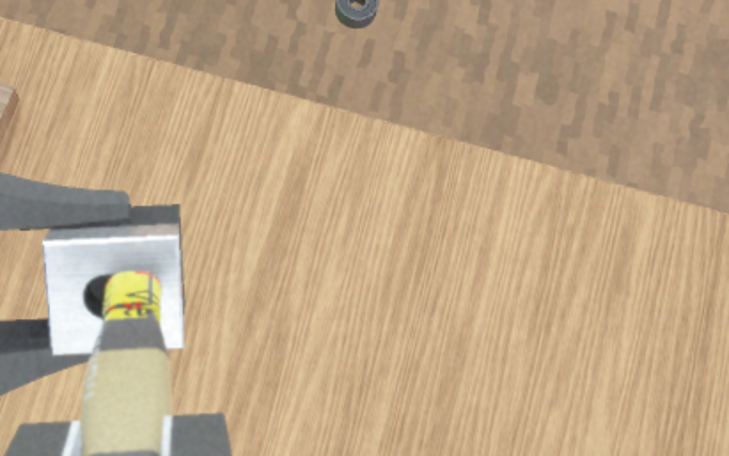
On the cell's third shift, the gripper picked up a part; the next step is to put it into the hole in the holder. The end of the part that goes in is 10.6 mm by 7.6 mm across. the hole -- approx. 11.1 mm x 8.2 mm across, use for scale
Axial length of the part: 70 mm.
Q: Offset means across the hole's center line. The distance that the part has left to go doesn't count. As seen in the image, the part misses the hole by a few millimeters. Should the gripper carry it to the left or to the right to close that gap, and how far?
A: To the left, 3.3 mm
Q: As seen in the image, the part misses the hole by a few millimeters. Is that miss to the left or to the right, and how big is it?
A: To the right, 3.3 mm
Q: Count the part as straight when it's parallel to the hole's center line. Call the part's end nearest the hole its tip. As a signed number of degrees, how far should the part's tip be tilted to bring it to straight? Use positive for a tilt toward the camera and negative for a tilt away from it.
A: -9.7°
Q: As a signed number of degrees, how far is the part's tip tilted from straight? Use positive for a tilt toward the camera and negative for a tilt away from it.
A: +9.7°
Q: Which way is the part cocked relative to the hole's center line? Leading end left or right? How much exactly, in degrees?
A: left, 4.1°
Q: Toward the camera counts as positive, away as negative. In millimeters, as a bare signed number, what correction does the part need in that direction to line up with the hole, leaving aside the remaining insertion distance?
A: -3.0
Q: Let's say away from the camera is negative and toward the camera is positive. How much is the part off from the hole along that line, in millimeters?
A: +3.0 mm
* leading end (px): (133, 288)
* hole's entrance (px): (113, 296)
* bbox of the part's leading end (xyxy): [107, 271, 160, 306]
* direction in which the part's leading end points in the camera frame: [-0.08, -0.40, 0.91]
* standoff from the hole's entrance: 1.9 mm
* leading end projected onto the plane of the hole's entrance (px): (134, 286)
